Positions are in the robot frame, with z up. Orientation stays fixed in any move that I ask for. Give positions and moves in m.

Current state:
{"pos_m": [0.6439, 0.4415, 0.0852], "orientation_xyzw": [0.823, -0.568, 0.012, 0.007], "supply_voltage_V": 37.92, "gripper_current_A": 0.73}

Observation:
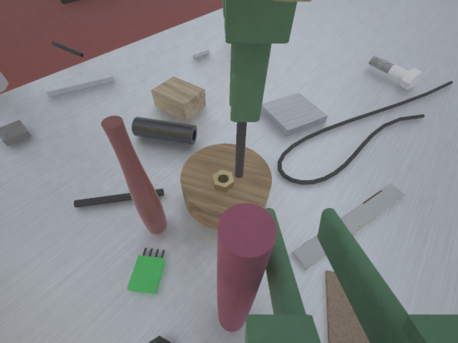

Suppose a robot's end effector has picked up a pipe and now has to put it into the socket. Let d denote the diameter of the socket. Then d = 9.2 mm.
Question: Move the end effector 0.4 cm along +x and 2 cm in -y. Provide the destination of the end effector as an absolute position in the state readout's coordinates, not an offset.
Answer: [0.6479, 0.4215, 0.0852]

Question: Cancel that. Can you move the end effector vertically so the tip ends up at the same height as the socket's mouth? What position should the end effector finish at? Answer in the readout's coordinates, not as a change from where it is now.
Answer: [0.6439, 0.4415, 0.0810]
